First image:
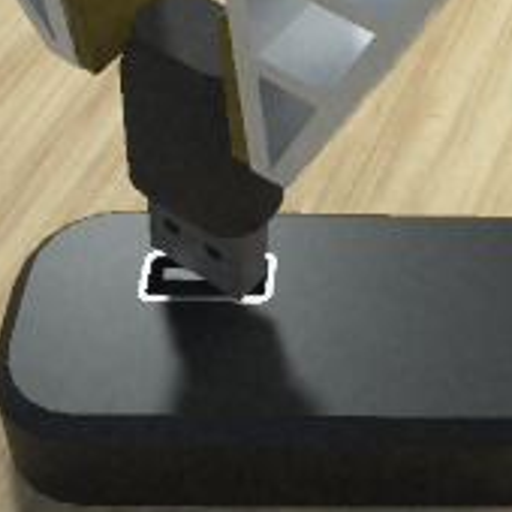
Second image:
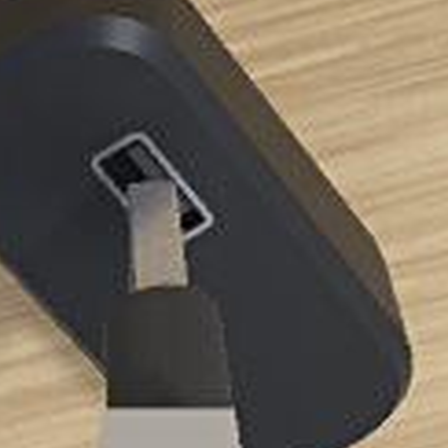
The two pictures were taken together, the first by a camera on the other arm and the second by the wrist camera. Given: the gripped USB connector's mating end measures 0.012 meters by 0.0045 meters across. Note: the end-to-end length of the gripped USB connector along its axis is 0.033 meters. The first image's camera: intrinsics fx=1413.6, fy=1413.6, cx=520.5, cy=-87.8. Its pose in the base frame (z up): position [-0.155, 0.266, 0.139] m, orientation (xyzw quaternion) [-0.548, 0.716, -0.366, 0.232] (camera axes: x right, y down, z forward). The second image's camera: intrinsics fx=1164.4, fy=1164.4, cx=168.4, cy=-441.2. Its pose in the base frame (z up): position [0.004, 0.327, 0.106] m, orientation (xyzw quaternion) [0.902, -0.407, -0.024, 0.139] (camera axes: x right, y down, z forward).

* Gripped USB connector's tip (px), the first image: [208, 260]
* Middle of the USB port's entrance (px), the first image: [208, 276]
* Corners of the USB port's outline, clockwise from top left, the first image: [152, 256], [270, 258], [265, 297], [143, 295]
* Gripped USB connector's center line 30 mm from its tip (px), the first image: [202, 55]
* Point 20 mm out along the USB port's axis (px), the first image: [193, 149]
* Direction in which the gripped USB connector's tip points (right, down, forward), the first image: [-0.12, 0.77, 0.63]
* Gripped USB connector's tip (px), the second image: [151, 229]
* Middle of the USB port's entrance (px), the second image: [152, 191]
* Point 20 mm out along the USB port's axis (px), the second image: [166, 386]
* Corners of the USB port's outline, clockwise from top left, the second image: [95, 161], [138, 136], [208, 220], [166, 245]
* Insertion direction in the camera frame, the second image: [-0.07, -0.27, 0.96]
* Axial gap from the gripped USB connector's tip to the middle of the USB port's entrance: 4 mm
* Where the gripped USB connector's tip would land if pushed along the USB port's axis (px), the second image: [149, 197]
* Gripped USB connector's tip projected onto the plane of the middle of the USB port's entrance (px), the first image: [211, 282]
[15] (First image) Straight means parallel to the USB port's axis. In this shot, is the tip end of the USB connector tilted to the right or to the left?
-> It's tilted to the left.
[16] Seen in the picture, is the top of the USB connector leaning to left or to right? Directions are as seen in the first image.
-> right
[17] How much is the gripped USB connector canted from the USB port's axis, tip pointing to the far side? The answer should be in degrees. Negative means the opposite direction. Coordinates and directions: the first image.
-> 1.0
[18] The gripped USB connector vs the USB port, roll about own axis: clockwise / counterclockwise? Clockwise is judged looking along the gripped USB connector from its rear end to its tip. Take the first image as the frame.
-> Clockwise
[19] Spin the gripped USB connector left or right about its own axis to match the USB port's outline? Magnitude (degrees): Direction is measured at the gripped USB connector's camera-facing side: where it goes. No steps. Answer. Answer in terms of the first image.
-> Right, 32.9 deg
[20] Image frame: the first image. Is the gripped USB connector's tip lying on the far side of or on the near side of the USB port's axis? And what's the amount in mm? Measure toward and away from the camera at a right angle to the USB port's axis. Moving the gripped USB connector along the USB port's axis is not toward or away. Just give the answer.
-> Near side, 1 mm
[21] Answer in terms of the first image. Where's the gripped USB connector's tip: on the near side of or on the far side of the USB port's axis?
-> Near side
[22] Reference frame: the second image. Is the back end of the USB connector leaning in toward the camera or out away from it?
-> away
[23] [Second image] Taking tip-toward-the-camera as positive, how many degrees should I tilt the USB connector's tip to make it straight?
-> -2.6 degrees
